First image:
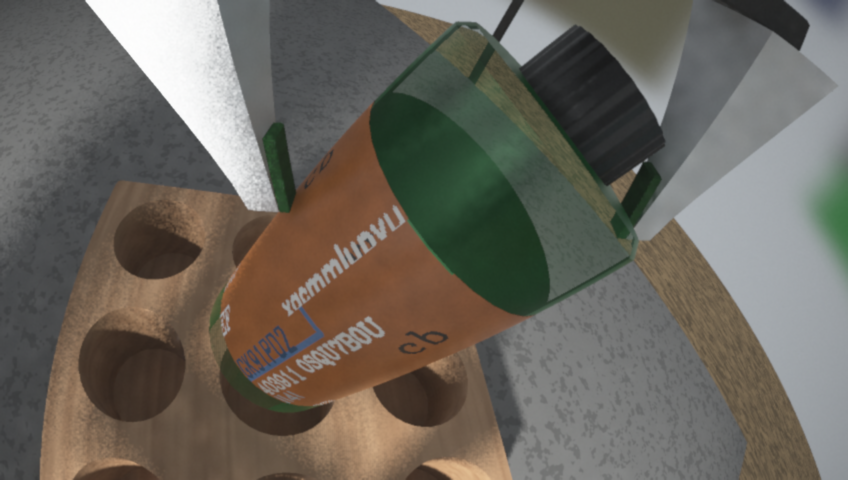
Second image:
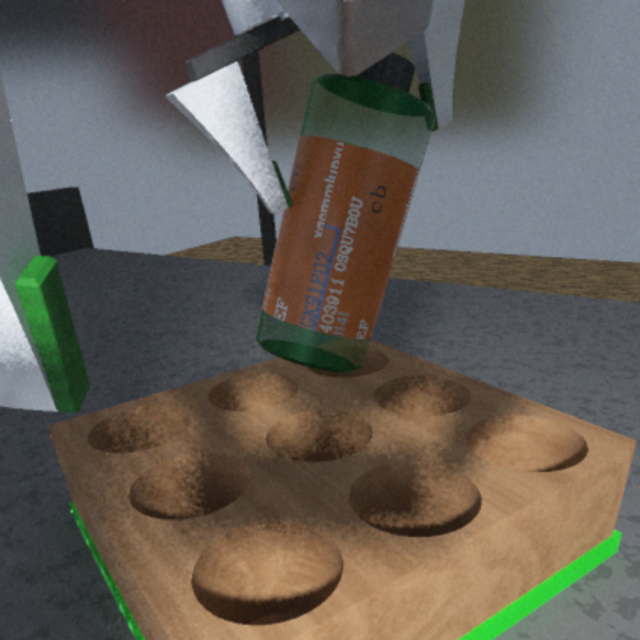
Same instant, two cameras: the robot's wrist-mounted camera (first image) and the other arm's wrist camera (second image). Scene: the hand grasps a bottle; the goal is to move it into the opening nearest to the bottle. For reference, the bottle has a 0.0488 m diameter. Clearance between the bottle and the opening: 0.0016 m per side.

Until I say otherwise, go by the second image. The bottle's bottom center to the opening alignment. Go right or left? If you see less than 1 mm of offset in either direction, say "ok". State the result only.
right
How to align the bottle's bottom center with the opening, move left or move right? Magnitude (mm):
2.1 mm right
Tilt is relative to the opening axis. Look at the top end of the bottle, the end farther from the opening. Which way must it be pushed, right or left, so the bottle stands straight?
Left
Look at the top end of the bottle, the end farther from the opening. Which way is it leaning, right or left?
Right
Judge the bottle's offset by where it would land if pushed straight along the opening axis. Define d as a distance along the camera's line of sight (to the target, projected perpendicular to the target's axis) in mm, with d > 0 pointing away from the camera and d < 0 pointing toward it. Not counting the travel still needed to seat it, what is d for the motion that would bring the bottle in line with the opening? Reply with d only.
1.8
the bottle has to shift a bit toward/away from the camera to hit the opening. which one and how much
away, 1.8 mm
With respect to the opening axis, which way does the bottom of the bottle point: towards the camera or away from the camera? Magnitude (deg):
8 degrees towards
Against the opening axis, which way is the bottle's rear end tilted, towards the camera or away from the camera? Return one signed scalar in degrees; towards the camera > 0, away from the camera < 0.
-8
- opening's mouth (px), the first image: (279, 376)
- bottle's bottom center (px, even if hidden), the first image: (278, 339)
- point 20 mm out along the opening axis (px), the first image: (282, 360)
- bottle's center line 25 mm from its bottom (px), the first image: (315, 312)
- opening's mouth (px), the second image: (319, 433)
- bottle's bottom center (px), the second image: (308, 355)
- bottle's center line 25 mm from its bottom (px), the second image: (322, 299)
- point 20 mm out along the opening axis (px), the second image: (316, 396)
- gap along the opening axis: 41.0 mm
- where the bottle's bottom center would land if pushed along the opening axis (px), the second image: (314, 436)
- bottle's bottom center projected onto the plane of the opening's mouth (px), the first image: (272, 377)
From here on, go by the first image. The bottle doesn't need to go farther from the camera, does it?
Yes, it does.
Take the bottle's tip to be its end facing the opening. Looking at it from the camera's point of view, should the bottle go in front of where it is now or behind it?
behind
